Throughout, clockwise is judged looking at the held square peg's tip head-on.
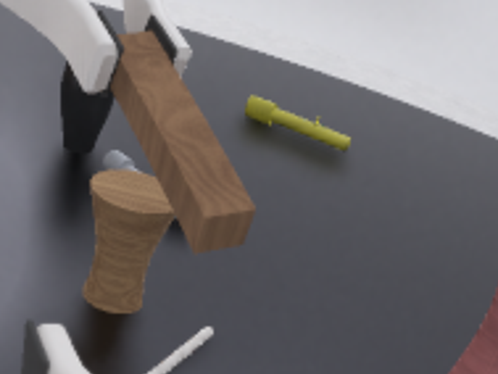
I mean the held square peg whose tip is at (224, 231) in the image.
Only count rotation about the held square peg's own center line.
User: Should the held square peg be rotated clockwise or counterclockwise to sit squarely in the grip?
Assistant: Clockwise
